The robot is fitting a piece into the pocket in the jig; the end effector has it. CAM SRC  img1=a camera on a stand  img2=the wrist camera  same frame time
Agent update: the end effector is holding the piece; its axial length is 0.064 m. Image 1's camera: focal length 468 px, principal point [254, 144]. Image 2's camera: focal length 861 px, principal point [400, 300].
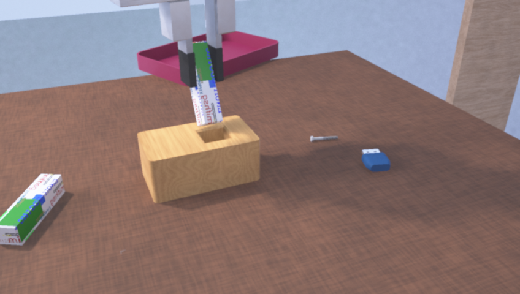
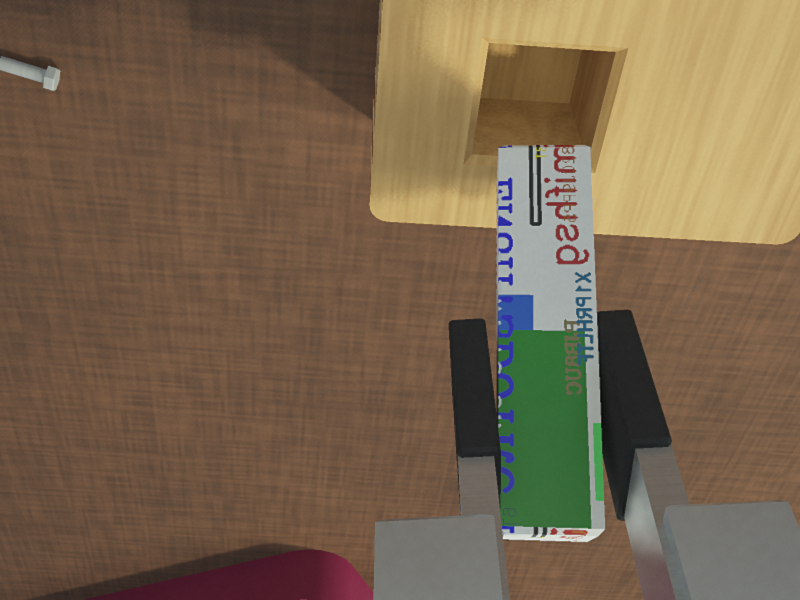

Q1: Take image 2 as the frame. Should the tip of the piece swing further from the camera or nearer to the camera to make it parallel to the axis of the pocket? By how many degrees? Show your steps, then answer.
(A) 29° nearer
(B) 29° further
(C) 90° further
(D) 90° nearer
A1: If it were straight, the piece would be seen about 33° from end-on
It's seen about 62° from end-on
Its back end leans 62 - 33 = 29° further from the camera, so its tip points nearer to the camera
=> B

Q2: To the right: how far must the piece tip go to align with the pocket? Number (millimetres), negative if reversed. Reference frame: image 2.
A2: 2.5

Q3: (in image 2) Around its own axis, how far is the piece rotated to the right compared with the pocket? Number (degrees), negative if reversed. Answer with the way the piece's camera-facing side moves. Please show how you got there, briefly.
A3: Across its tip, its midline runs from [502, 164] to [579, 163]
Matched to the pocket, that would run from [503, 161] to [578, 166]
So it's rolled about 9° to the left
=> -9

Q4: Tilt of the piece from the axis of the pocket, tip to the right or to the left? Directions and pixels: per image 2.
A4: right

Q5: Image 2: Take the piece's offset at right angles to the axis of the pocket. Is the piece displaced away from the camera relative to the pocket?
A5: Yes

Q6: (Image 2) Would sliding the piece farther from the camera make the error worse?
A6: Yes

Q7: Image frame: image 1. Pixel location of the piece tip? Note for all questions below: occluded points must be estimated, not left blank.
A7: [210, 124]

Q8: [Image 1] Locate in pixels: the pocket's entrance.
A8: [214, 133]

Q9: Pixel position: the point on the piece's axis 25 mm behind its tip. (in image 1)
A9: [204, 93]

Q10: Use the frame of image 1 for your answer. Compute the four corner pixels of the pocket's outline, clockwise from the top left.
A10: [197, 130], [223, 125], [232, 137], [205, 142]

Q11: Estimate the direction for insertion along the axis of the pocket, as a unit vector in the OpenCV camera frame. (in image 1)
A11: [0.01, 0.88, 0.47]

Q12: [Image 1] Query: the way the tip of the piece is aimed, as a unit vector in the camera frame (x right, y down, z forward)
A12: [0.20, 0.98, 0.00]

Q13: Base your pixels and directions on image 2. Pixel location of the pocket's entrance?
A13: [541, 109]

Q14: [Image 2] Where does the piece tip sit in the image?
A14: [540, 163]

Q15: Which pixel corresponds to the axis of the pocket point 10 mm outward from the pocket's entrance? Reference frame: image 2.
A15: [549, 138]

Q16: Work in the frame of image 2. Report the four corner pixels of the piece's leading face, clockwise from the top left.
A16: [503, 145], [583, 144], [575, 180], [501, 181]

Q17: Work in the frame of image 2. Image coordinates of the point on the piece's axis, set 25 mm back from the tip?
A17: [543, 296]

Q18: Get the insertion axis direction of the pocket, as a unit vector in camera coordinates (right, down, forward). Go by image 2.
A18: [-0.01, -0.66, 0.75]

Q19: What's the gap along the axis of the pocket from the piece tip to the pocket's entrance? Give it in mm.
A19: 4.9 mm

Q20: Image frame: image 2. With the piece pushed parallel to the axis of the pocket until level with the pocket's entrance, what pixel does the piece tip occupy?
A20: [537, 149]

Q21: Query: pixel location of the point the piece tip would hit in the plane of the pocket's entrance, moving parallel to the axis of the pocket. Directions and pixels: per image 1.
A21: [210, 129]

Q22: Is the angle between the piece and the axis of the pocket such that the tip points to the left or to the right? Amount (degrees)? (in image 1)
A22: 8° right

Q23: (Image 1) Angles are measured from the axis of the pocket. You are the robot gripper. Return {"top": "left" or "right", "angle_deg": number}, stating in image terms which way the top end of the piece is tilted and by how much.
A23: {"top": "left", "angle_deg": 8}
